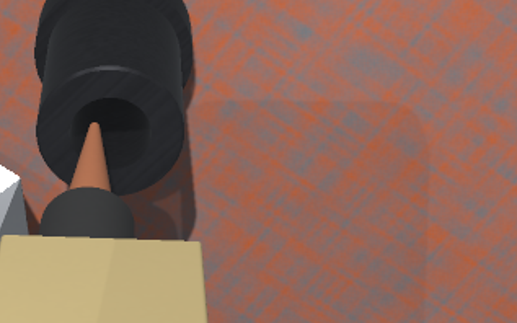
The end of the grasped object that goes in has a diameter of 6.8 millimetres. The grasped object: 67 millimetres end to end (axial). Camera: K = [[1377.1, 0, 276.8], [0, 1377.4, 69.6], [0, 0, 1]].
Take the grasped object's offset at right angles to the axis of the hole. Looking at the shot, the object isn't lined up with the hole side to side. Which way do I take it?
Right
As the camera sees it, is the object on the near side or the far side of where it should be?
the near side
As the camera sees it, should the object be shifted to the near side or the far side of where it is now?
the far side
